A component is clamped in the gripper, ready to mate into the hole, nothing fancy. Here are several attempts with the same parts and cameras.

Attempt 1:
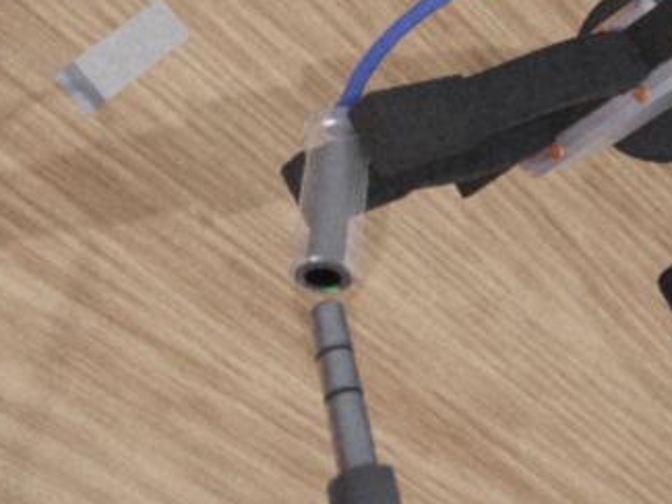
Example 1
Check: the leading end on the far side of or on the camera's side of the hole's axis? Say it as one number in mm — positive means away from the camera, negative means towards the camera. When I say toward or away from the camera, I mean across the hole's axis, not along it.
-4.1
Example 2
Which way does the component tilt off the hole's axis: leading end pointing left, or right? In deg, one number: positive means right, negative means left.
-16
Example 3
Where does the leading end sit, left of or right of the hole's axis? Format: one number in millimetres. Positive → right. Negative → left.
+1.0
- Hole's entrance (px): [323, 277]
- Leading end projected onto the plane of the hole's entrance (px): [330, 266]
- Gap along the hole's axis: 8.3 mm

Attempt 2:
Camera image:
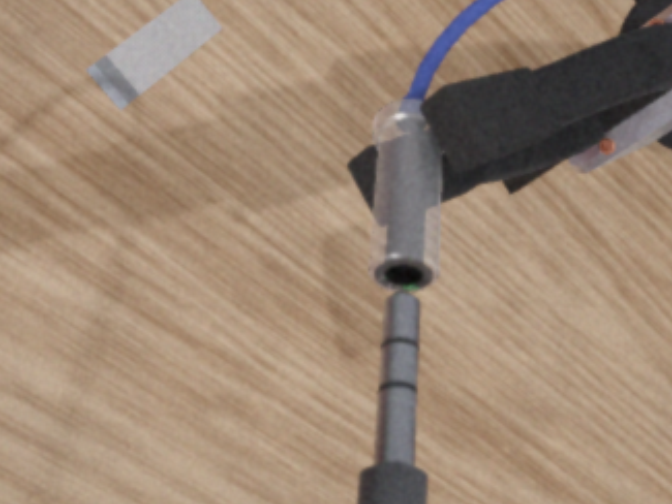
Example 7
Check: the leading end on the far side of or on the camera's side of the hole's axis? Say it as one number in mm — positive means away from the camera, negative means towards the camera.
0.0
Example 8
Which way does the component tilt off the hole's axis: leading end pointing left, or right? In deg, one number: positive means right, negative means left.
0
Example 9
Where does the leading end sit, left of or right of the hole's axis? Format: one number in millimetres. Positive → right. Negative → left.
0.0
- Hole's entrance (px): [403, 275]
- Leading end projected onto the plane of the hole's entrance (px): [403, 275]
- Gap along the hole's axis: 4.6 mm

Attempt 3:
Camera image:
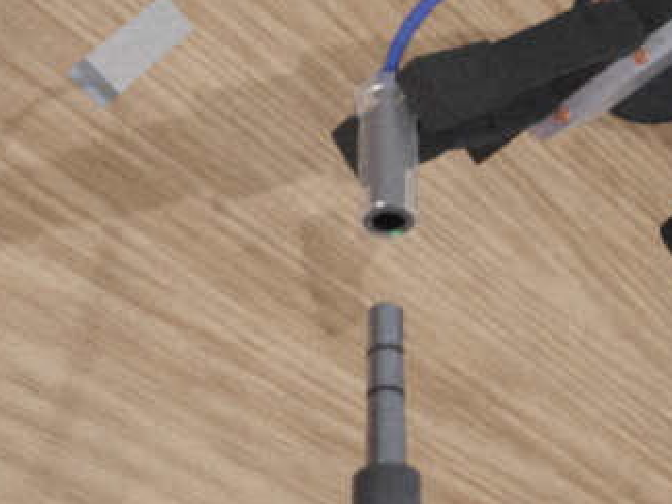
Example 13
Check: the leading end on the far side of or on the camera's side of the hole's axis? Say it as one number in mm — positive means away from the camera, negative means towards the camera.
-9.5
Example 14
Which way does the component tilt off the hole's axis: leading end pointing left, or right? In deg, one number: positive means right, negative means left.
0
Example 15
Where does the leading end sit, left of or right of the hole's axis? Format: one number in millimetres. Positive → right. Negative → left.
-0.8
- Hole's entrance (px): [388, 221]
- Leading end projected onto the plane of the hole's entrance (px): [384, 193]
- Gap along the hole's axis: 25.2 mm

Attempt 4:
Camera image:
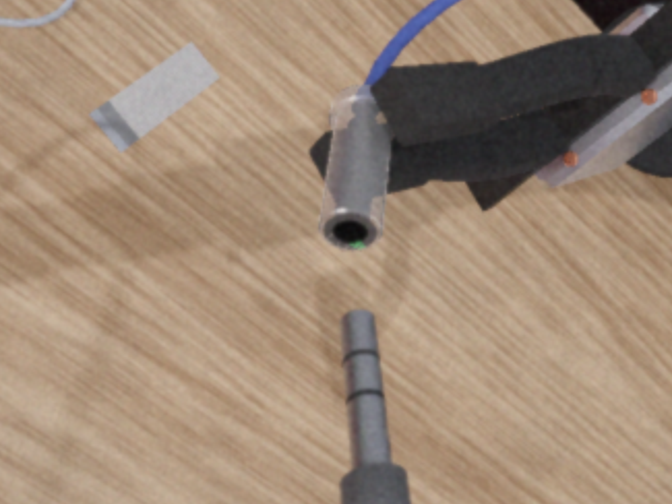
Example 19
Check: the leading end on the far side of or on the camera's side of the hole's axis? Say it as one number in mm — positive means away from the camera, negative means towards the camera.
-1.1
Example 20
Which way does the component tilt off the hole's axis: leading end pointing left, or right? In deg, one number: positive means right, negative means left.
-10
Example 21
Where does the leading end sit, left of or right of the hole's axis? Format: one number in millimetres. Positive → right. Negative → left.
+3.0
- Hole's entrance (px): [350, 231]
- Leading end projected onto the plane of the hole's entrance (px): [366, 229]
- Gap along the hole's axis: 19.8 mm

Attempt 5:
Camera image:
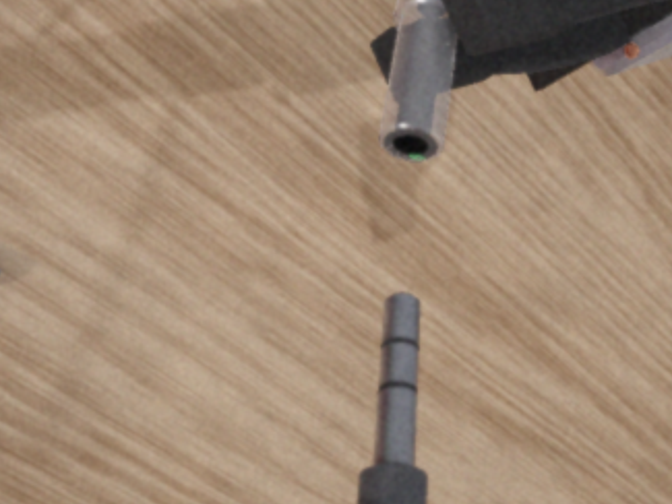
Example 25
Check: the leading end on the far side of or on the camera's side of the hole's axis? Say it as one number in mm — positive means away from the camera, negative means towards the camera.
+3.3
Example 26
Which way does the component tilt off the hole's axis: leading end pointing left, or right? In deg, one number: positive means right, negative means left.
-5
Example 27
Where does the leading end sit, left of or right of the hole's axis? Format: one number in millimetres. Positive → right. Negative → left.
+2.7
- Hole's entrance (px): [410, 144]
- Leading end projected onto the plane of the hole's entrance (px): [422, 156]
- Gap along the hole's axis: 29.6 mm

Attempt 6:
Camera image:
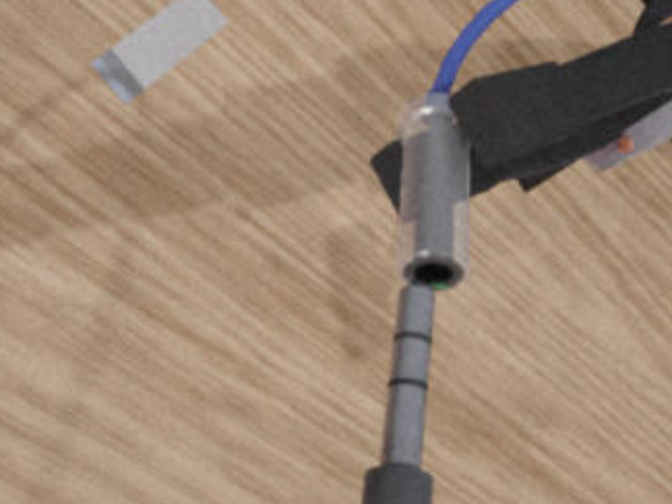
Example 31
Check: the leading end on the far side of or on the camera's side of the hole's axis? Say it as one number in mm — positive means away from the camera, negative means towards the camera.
+0.4
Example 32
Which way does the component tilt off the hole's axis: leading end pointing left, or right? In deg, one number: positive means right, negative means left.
+3
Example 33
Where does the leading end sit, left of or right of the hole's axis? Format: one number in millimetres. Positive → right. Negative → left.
-2.7
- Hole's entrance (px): [433, 273]
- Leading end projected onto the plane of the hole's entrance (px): [417, 274]
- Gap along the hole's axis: 2.8 mm

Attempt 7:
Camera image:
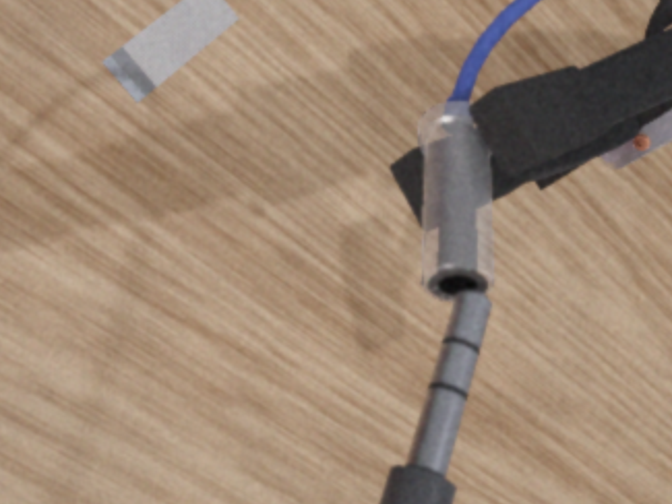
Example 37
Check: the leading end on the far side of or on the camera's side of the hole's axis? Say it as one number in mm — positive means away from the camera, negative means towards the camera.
-0.9
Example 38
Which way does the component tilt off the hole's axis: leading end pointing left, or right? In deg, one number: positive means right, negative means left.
+16
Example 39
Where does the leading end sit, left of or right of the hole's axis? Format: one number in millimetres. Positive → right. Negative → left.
+3.0
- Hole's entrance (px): [457, 285]
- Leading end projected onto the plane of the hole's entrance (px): [475, 282]
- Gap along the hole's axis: 2.5 mm

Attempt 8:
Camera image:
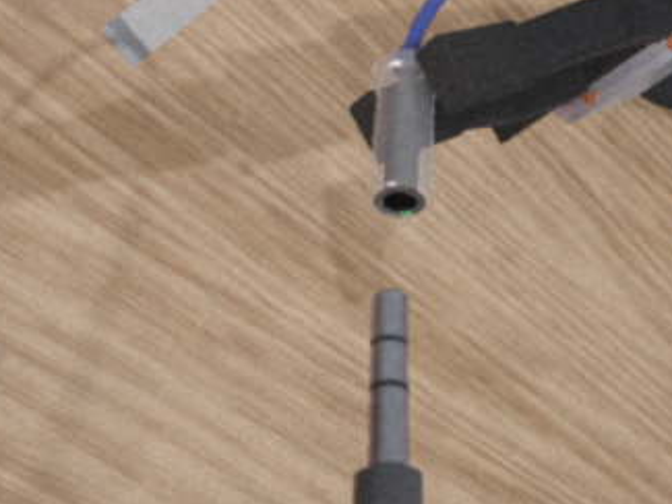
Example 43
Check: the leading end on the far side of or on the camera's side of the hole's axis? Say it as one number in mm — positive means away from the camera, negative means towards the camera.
-10.1
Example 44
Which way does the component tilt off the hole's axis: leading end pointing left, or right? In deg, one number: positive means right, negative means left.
-3
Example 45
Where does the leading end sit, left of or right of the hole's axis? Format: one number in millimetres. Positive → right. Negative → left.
-0.9
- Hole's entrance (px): [399, 202]
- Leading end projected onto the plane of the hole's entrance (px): [397, 171]
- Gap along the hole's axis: 25.9 mm
